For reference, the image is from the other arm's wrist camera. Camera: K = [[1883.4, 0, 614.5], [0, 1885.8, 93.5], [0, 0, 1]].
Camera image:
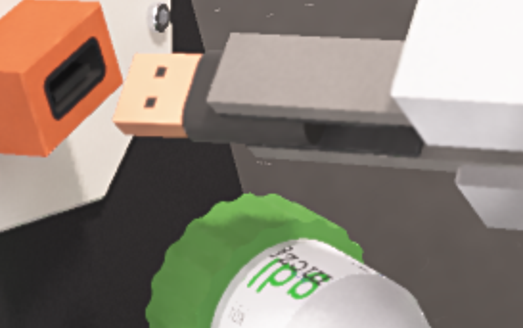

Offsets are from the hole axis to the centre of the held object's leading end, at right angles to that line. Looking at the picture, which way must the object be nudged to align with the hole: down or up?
Up
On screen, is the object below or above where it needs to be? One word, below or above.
below
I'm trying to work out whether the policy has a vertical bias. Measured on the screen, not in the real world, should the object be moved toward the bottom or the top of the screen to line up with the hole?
Top
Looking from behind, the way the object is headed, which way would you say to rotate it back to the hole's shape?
Clockwise.
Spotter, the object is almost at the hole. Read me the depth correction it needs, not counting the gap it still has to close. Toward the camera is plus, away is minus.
+1 mm
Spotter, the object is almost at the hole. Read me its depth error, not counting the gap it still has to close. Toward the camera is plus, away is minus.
-1 mm
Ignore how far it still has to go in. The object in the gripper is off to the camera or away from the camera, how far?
Away from the camera, 1 mm.
